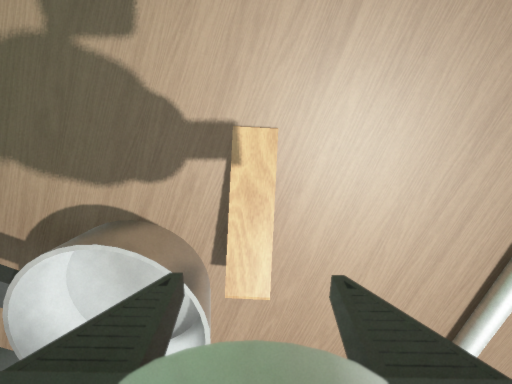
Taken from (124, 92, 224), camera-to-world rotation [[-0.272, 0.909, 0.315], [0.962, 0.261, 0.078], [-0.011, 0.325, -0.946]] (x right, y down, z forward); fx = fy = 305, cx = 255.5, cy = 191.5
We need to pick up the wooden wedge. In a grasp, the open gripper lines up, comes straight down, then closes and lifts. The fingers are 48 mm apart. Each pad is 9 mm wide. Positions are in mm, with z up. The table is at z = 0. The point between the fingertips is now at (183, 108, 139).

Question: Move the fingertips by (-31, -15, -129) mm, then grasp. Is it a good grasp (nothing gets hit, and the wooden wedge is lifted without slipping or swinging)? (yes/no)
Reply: no

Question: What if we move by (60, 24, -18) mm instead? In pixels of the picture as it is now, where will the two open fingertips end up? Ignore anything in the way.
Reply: (219, 379) and (325, 381)

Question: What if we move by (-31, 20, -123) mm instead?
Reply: (263, 144) and (333, 145)

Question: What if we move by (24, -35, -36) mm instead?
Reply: (116, 261) and (222, 263)

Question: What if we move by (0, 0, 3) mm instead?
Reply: (181, 289) and (332, 292)
